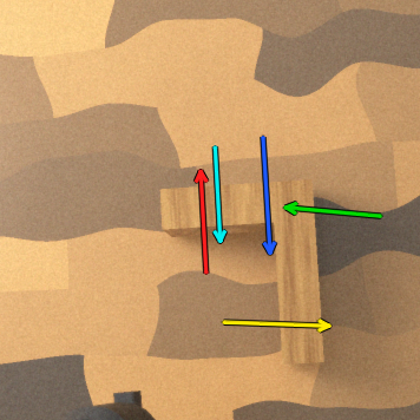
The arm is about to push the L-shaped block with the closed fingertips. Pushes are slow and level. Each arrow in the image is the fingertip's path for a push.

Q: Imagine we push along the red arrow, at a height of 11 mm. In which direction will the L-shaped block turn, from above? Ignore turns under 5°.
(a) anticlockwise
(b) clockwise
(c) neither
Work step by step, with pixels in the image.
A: The push goes from [206, 272] to [200, 171].
In the image, it goes mostly up.
The center of mass is at [268, 249].
The push's line passes left of the center of mass.
Pushing up, left of the center of mass, turns it clockwise.
Answer: b
